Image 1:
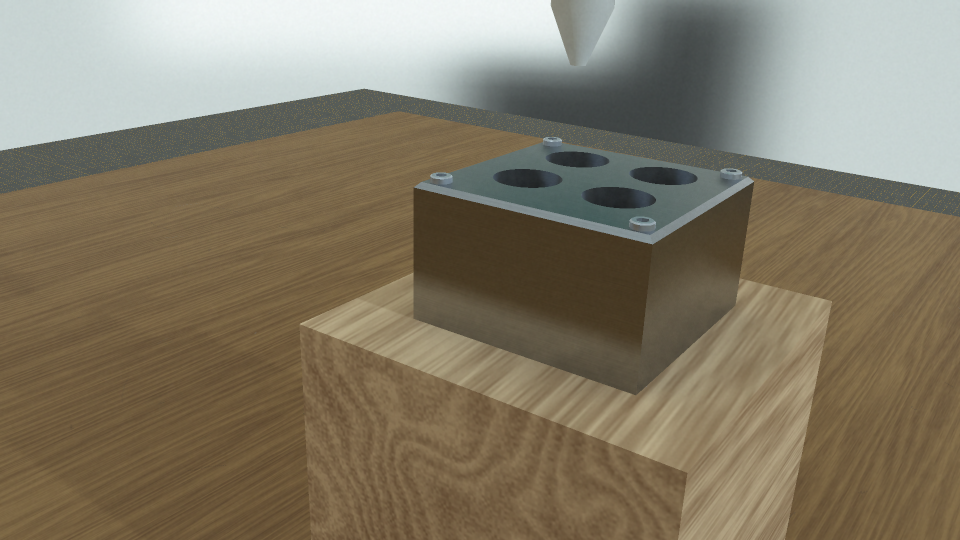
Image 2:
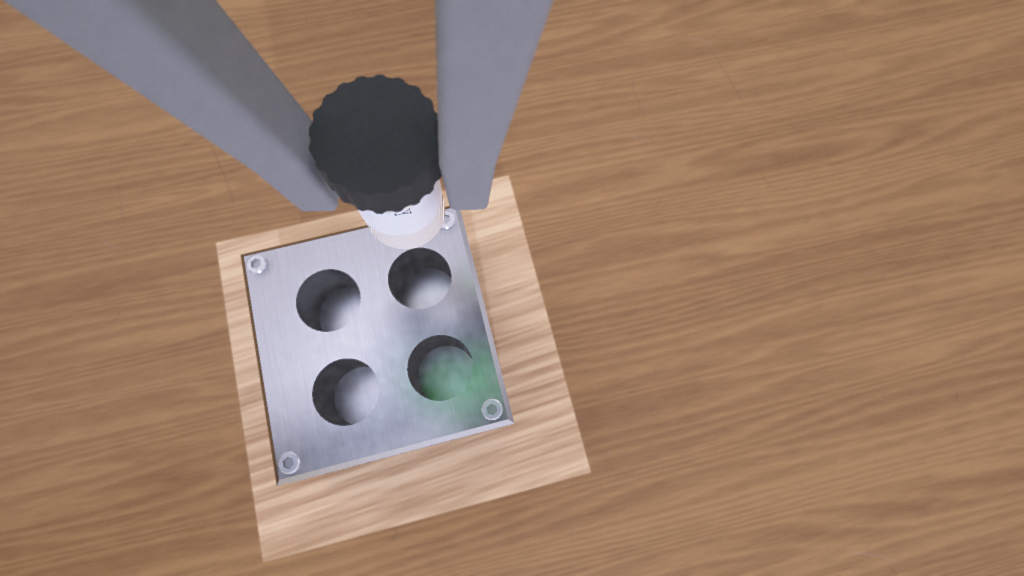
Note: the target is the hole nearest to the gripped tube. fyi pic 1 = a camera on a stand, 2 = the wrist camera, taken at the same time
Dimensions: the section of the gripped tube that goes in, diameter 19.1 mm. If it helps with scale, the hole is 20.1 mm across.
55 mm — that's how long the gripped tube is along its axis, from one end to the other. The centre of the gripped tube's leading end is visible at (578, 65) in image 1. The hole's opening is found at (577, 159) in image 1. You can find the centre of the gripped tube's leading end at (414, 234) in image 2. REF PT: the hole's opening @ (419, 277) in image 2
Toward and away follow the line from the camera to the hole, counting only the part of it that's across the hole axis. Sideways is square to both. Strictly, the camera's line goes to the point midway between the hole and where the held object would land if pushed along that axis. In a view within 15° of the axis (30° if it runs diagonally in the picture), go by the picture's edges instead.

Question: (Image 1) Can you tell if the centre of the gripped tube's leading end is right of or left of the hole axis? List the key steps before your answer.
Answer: Tip at (578, 65), hole at (577, 159)
Gap along the axis ≈ 28.3 mm
Pushed straight in, it lands at (571, 155)
Its miss has a component of 5.8 px left
Scale that way ≈ 3.17 px/mm
Offset = 5.8 / 3.17 = 1.8 mm
Answer: left
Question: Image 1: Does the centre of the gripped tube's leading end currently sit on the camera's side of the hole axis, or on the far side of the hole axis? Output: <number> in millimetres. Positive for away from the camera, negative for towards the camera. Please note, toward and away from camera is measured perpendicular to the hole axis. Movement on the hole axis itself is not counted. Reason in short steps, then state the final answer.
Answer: Image 1: tip at (578, 65), hole at (577, 159)
Image 2: tip at (414, 234), hole at (419, 277)
Let g be the gap along the axis, d the offset away from image 1's camera, and s the offset to the right in image 1
s ≈ -1.8 mm
In image 1 it looks 28.6 mm out along the axis: 0.97 g + 0.24 d = 28.6
In image 2 it looks 4.2 mm across the axis (right is positive): 0.97 d + 0.25 s = 4.2
Solving: g = 28.3 mm, d = 4.8 mm
Answer: 4.8
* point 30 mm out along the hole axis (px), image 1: (584, 61)
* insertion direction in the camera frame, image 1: [-0.03, 0.93, 0.37]
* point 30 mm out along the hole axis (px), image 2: (404, 249)
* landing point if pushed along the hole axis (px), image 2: (427, 263)
